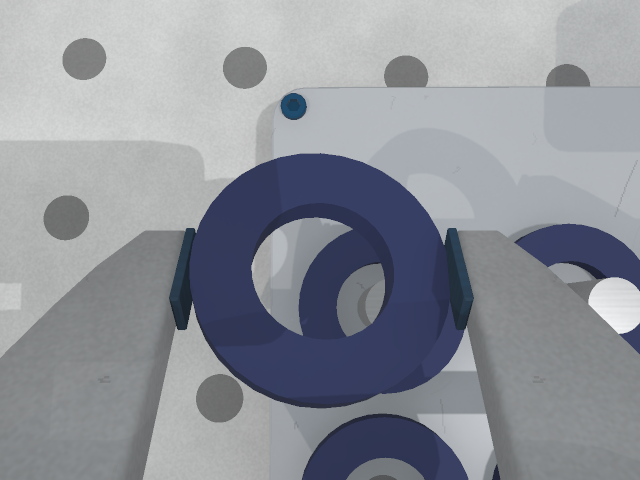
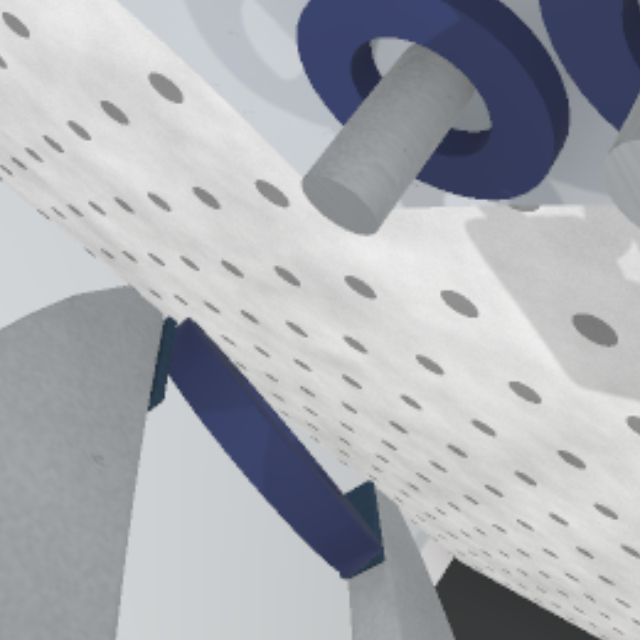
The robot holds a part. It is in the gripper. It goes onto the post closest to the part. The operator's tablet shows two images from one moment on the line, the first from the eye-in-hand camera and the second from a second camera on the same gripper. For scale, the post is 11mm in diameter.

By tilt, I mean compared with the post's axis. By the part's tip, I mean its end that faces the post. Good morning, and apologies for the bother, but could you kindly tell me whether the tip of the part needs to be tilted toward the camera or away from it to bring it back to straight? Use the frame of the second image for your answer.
Away
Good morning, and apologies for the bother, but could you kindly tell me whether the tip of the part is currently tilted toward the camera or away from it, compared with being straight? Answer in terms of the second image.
Toward
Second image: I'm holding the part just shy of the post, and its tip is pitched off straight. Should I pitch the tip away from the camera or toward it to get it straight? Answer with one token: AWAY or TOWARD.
AWAY
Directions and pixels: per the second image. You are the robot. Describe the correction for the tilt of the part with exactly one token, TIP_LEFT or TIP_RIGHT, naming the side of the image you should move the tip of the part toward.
TIP_LEFT
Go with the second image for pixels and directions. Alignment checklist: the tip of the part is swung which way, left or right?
right
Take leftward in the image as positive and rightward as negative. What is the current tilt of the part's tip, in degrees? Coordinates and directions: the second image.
-15°
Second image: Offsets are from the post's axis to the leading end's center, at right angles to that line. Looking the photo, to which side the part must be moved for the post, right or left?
Left
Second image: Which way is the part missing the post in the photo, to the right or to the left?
It's missing it to the right.
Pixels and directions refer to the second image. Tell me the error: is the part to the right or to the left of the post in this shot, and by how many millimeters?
To the right, 11 millimeters
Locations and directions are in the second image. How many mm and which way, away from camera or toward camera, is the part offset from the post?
10 mm away from the camera.
